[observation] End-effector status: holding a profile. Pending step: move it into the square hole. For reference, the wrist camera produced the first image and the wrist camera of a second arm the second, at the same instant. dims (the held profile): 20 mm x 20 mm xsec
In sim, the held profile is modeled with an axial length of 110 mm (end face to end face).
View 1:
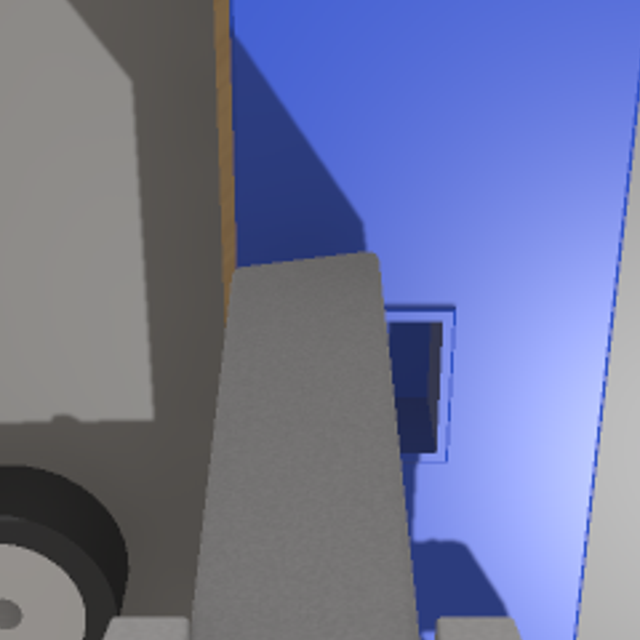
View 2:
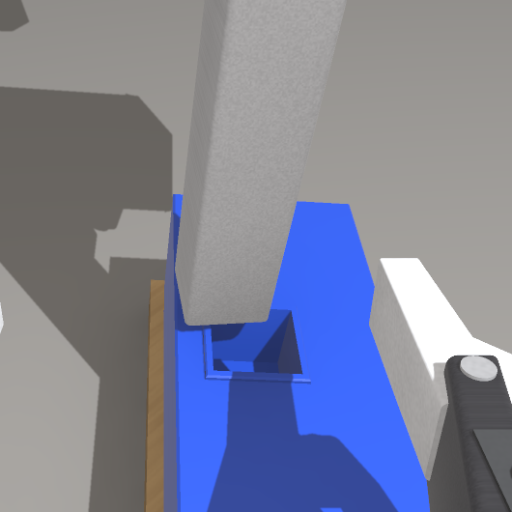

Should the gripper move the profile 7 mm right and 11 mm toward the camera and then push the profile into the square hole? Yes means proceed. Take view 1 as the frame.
No. That move goes the wrong way. Tilt the profile's back end 3 degrees toward the camera, pivoting on its leading end. Roll it 7 degrees clockwise, as seen from its back end. Shift the profile 7 mm right and 11 mm away from the camera. Then push it straight in.
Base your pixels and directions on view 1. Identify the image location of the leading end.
(313, 328)
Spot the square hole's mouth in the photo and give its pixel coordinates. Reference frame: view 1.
(369, 388)
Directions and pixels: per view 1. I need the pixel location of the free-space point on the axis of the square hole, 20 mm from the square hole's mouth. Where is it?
(374, 449)
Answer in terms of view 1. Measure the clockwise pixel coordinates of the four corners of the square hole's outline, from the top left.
(297, 321), (443, 321), (436, 452), (298, 452)
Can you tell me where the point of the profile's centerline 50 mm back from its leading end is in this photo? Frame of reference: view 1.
(314, 515)
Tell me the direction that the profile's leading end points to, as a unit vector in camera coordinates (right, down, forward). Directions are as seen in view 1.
[0.00, -0.57, 0.82]
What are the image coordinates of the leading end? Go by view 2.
(220, 292)
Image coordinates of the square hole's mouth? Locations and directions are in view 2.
(254, 338)
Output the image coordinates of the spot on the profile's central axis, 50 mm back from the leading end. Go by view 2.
(250, 118)
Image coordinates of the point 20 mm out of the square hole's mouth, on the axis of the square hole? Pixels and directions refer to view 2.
(267, 276)
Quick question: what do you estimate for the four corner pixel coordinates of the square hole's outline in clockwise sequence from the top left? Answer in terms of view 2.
(209, 306), (291, 310), (302, 374), (213, 370)
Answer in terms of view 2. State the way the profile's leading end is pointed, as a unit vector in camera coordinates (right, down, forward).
[-0.09, 0.72, 0.69]
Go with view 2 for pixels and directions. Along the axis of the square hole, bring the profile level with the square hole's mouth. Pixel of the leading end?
(218, 304)
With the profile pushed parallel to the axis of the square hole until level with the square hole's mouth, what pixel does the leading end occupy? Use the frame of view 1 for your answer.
(313, 317)
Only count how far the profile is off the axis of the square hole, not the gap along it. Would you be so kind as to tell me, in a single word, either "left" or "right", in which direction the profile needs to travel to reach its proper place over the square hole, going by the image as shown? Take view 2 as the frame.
right
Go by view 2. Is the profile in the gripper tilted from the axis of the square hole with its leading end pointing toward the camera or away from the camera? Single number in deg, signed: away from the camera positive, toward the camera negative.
2
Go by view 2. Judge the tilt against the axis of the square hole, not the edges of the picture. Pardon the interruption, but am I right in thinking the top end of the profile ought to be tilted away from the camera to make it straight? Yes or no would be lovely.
Yes
